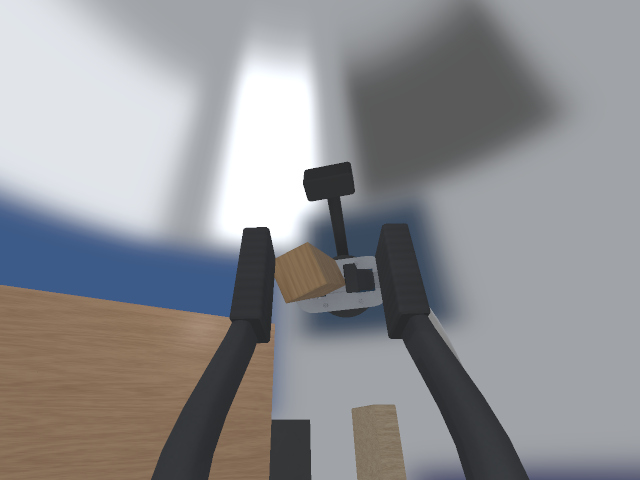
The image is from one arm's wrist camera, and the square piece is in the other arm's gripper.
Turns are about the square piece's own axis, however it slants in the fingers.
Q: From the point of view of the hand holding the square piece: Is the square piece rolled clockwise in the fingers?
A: Yes
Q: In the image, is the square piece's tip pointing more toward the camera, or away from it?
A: Toward
